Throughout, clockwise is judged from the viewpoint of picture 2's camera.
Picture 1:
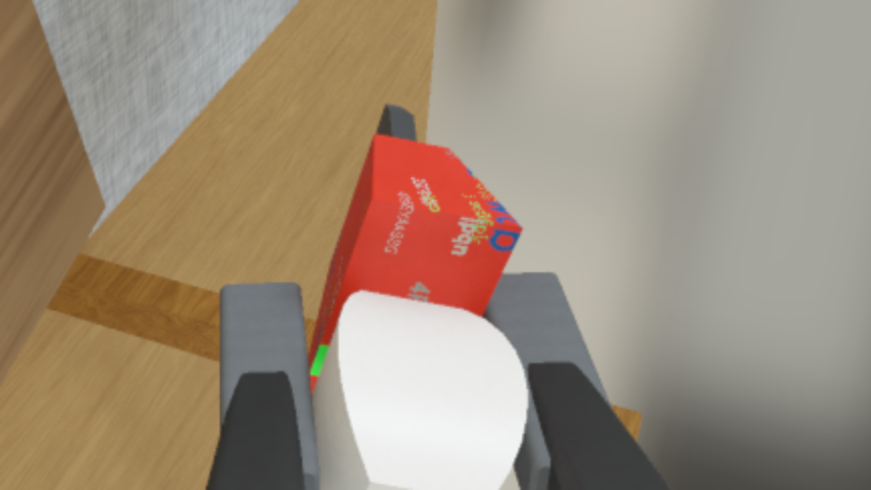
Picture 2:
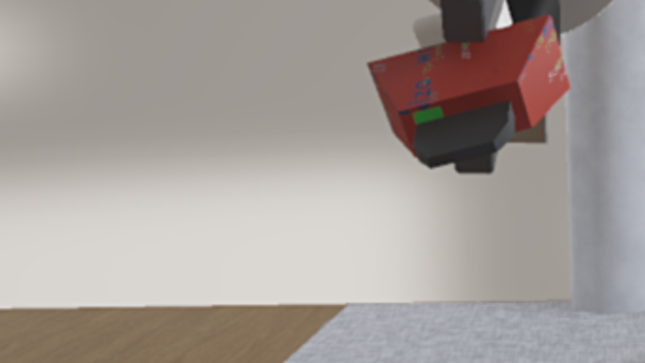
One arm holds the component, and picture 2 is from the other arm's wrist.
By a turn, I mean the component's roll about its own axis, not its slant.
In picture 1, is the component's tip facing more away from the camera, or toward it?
away

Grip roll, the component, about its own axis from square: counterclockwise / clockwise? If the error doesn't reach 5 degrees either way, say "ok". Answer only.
counterclockwise

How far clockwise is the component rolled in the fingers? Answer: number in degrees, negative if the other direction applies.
-14
